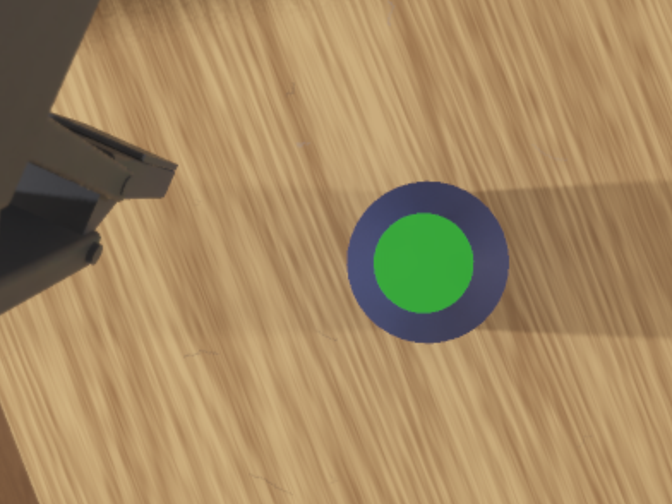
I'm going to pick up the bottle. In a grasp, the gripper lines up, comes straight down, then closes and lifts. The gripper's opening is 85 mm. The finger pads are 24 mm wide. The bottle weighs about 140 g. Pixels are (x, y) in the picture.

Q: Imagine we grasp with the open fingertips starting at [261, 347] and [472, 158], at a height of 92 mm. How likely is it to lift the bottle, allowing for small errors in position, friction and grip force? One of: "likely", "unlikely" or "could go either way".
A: could go either way
